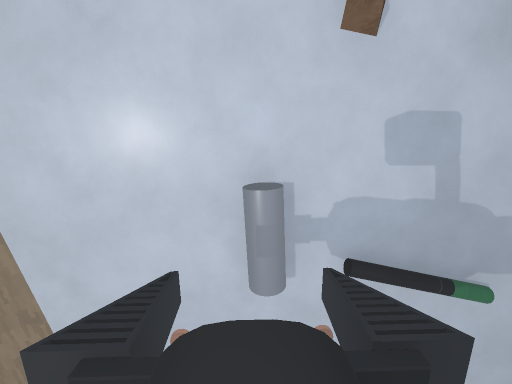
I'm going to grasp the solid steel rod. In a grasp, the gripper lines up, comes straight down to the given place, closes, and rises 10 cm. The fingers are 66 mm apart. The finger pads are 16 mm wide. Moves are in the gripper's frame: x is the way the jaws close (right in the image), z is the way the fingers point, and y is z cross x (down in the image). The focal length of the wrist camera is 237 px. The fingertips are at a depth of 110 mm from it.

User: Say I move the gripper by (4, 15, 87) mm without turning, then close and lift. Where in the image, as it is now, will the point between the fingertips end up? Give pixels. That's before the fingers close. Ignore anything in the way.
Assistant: (255, 237)

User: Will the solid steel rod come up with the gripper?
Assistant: Yes
